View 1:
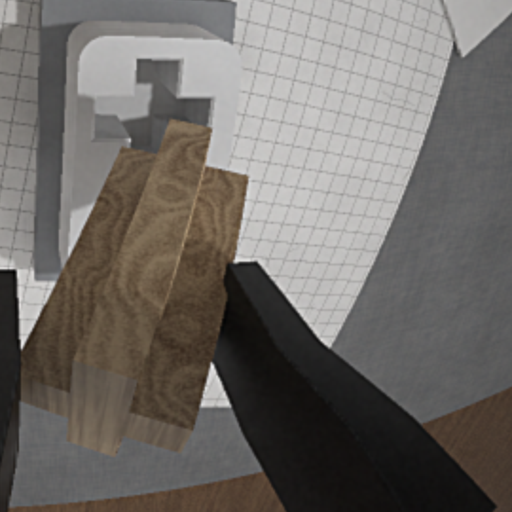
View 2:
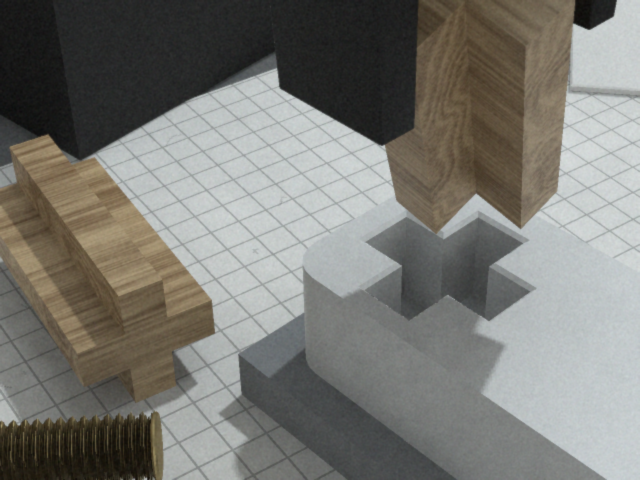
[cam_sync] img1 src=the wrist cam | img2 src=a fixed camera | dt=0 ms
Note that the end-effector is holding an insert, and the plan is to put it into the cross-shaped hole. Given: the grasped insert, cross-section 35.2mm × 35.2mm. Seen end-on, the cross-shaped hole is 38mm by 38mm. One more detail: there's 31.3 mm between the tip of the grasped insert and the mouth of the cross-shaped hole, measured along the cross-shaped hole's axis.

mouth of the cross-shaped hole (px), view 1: (154, 118)
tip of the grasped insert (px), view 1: (182, 176)
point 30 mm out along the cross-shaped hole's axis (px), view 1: (182, 155)
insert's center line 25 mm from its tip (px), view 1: (161, 241)
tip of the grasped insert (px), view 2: (474, 158)
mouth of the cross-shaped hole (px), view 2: (445, 262)
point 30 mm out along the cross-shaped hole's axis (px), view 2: (452, 153)
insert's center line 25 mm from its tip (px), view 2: (470, 102)
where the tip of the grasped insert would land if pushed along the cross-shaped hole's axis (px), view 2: (465, 274)
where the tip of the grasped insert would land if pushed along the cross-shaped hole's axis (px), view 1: (153, 136)

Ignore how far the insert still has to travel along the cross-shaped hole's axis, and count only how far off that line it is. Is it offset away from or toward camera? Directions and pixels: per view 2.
Toward

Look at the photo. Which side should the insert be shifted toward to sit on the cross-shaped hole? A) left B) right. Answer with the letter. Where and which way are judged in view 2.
A

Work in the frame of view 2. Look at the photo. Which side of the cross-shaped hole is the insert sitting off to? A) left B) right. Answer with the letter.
B

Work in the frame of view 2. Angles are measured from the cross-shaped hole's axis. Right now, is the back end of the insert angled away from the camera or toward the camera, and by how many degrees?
Toward the camera, 30 degrees

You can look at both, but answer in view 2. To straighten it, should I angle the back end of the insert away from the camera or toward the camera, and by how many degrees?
Away from the camera, 30 degrees
